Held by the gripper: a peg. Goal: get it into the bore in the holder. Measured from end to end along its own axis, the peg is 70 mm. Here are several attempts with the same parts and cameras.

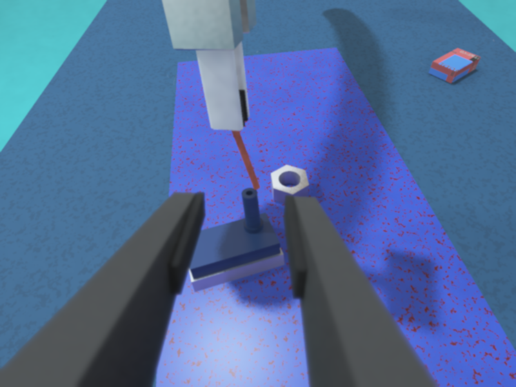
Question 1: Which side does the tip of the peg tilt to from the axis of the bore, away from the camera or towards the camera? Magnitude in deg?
4° towards
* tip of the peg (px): (256, 187)
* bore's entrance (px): (249, 192)

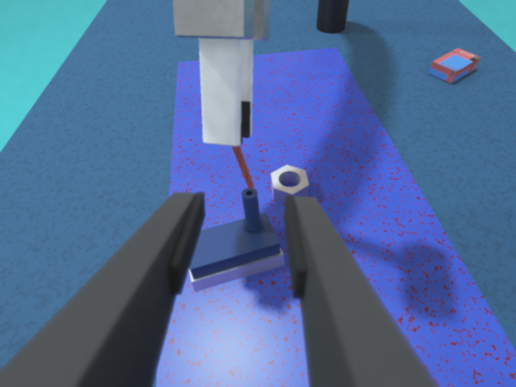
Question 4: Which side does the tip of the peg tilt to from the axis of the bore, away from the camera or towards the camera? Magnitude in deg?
17° away
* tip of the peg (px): (250, 186)
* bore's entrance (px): (249, 192)

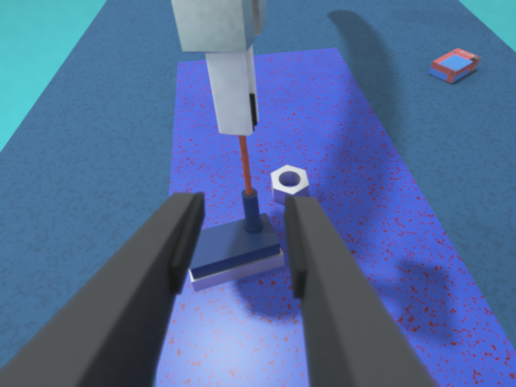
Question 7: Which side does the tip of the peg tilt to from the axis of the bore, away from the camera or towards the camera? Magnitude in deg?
0°
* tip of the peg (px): (249, 192)
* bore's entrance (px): (249, 192)

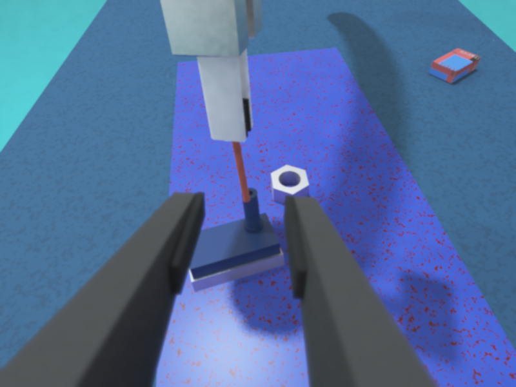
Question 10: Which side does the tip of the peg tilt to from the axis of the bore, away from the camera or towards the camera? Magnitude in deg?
1° towards
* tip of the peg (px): (246, 199)
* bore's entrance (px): (249, 192)

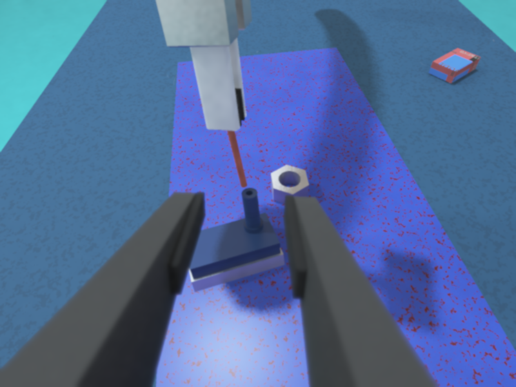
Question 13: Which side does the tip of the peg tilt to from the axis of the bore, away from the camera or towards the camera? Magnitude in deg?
2° away
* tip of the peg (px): (244, 185)
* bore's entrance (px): (249, 192)

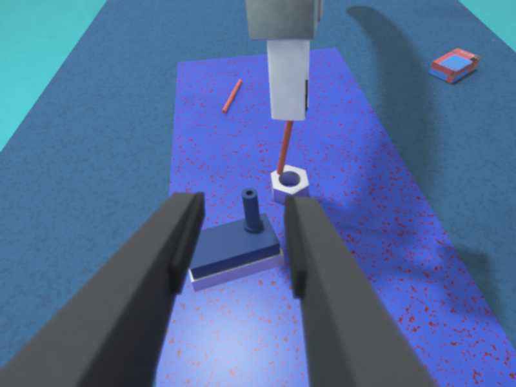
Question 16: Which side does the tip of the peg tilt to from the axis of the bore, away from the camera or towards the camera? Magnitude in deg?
7° away
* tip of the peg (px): (279, 172)
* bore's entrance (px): (249, 192)

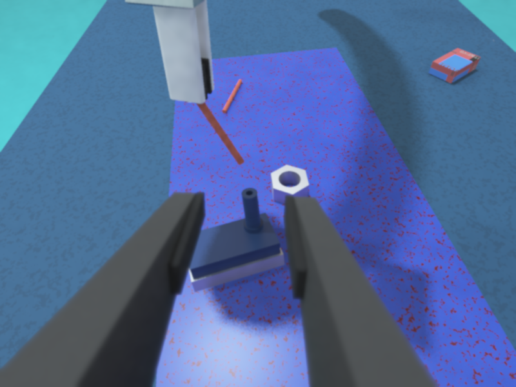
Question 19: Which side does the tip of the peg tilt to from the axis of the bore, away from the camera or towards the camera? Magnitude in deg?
7° towards
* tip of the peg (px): (241, 162)
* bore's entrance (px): (249, 192)

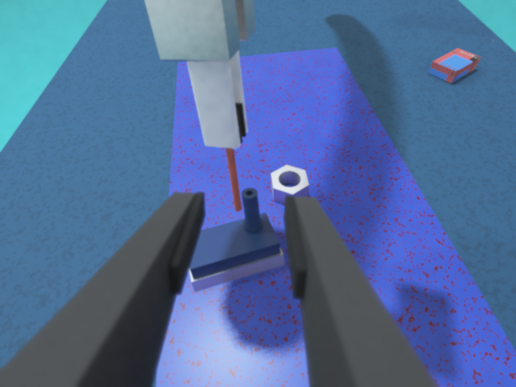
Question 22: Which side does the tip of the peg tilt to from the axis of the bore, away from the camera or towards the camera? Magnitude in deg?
2° towards
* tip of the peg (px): (238, 208)
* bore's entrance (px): (249, 192)
